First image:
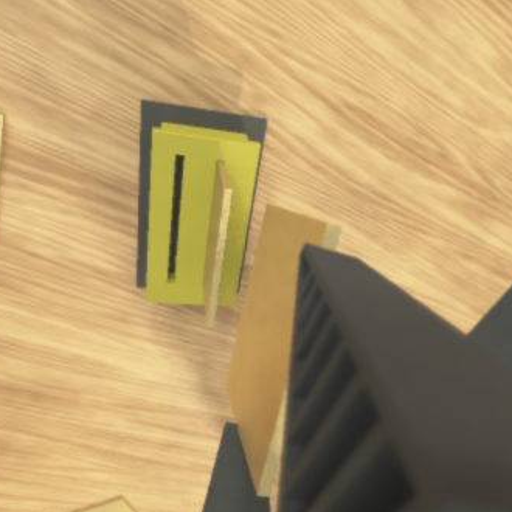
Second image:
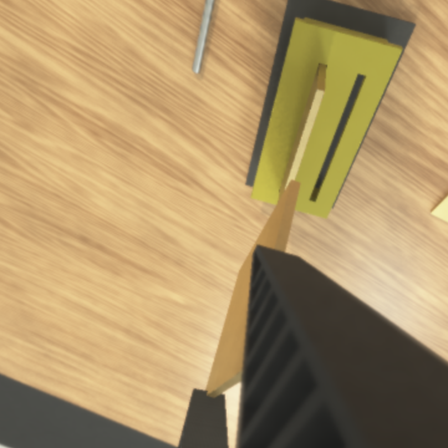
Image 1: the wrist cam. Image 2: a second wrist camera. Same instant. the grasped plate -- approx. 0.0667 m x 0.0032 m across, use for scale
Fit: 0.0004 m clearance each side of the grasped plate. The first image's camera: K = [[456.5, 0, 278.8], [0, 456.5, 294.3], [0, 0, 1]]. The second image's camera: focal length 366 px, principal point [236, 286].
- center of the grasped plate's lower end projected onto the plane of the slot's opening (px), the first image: [228, 210]

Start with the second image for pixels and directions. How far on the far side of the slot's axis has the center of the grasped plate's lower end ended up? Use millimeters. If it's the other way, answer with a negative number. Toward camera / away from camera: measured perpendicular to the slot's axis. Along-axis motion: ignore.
+4.4
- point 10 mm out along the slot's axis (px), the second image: [333, 154]
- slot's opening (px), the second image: [333, 146]
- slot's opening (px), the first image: [175, 224]

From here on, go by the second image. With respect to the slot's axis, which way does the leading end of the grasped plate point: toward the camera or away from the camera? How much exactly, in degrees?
toward, 18°
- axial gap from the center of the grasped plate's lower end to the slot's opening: 75.9 mm
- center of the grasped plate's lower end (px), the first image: [249, 299]
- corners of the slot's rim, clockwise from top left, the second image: [357, 73], [366, 75], [315, 202], [308, 200]
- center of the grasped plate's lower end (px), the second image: [263, 235]
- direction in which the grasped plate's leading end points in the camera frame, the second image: [0.24, -0.87, 0.43]
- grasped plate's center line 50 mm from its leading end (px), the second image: [231, 358]
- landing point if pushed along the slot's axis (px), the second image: [282, 151]

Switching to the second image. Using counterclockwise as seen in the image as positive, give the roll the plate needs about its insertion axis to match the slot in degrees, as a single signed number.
7

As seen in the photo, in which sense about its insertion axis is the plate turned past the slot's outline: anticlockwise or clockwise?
clockwise
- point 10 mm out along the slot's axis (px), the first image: [175, 233]
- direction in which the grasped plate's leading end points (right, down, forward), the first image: [-0.24, -0.26, 0.93]
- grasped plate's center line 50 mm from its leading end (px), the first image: [285, 353]

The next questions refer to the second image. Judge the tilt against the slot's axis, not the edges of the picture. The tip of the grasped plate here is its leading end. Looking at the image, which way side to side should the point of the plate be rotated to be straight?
Left

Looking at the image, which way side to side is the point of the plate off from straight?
Right
